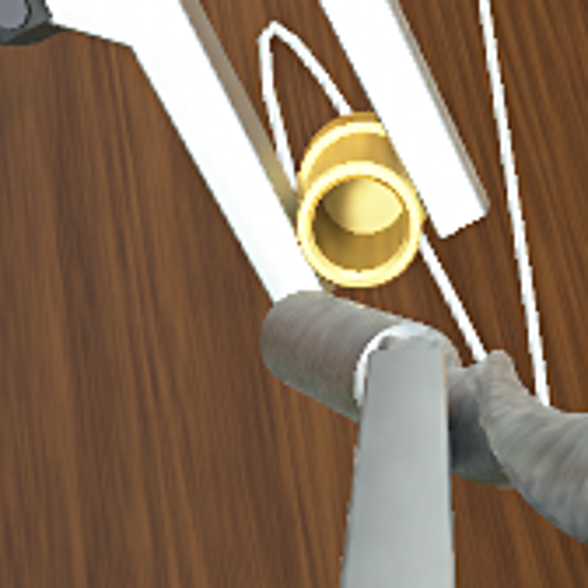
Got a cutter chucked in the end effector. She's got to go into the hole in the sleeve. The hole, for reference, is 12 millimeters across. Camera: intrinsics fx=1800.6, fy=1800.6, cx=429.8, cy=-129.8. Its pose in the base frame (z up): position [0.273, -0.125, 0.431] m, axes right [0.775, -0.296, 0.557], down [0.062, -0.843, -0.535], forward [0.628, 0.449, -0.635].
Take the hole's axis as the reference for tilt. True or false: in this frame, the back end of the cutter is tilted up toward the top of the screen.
True

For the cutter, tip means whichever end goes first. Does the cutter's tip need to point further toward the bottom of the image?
No

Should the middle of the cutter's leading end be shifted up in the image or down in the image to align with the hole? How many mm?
Up, 12.1 mm

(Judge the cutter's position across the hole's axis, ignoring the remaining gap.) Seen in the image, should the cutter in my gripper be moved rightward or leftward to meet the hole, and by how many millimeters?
Rightward, 6.5 mm

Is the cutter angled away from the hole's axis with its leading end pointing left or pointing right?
Left

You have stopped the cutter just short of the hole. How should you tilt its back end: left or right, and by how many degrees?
Left, 18.4°

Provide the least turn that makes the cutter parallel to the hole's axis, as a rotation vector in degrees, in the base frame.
[8, -18, -5]

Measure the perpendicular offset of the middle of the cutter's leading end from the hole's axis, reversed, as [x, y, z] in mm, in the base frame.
[4.2, 8.2, 10.2]
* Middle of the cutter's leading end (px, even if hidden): [303, 337]
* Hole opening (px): [358, 226]
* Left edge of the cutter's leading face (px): [266, 339]
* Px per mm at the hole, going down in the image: 7.8

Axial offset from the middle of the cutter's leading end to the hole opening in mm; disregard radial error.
Can't tell exactly from nearly end-on: roughly 0 to 17 mm. A side view would settle it.
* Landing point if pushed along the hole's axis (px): [307, 321]
